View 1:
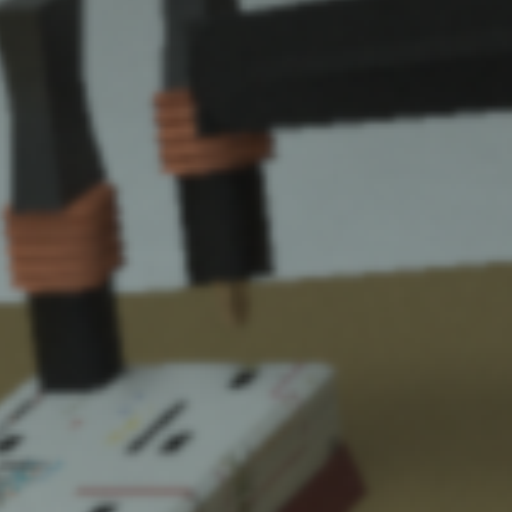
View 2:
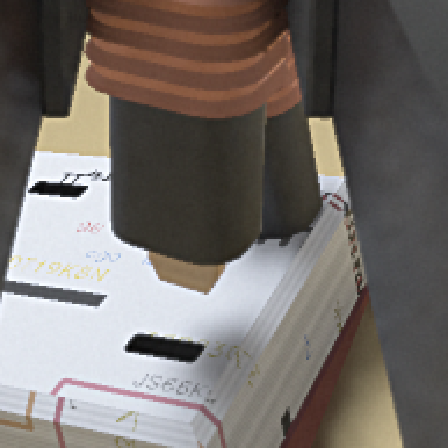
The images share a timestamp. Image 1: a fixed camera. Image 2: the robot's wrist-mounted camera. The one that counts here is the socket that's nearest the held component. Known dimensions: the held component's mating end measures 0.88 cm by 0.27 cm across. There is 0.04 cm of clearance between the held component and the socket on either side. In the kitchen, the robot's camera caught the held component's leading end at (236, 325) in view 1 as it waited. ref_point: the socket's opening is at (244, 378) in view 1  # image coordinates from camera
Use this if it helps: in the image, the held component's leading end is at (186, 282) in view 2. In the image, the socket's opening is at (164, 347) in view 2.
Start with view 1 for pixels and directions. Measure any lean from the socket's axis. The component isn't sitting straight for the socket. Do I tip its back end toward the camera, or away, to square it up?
Toward

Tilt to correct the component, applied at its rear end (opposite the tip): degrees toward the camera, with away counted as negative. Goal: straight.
11°

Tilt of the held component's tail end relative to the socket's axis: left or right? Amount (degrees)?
0°

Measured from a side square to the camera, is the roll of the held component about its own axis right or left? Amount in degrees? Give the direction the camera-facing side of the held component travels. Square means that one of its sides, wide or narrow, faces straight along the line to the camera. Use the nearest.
Hard to tell from this view: probably between 56° left and 12° left. A closer look or another angle would help.

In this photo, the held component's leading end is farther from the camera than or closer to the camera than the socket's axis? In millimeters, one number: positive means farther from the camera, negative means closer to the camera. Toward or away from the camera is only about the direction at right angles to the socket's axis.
4

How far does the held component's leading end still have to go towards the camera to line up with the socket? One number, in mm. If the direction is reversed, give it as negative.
4

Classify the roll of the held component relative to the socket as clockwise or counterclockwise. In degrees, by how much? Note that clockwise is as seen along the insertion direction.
0°

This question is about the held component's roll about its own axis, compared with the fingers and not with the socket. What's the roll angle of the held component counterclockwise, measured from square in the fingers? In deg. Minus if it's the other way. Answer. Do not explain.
-26

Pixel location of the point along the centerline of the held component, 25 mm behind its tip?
(219, 171)

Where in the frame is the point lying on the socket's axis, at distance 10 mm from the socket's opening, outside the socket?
(237, 319)

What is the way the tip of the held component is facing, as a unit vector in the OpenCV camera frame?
[0.13, 0.98, 0.13]

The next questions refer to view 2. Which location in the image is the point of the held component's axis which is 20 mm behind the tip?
(187, 122)

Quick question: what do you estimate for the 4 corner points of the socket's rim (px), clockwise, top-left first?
(135, 332), (207, 344), (194, 364), (121, 351)

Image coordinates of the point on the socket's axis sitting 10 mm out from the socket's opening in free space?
(146, 272)

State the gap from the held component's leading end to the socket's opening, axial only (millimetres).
8

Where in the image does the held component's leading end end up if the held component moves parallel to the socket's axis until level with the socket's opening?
(199, 342)

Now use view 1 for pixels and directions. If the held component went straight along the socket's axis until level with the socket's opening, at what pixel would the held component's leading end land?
(241, 372)
